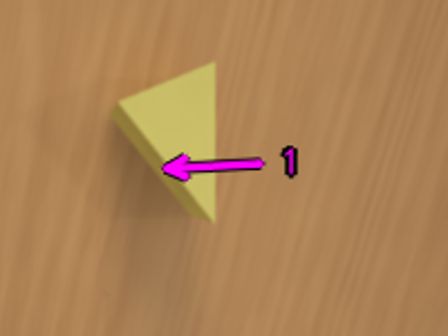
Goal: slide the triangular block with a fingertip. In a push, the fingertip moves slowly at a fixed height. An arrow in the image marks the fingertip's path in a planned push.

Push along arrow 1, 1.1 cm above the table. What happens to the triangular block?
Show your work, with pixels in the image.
The push goes from (259, 163) to (167, 168).
In the image, it goes mostly left.
The center of mass is at (172, 134). Projected to the push's height, it's at (168, 135).
The push's line passes below the center of mass.
Pushing left, below the center of mass, turns it clockwise.
Answer: It slides, and turns clockwise by about 30° (seen from above).
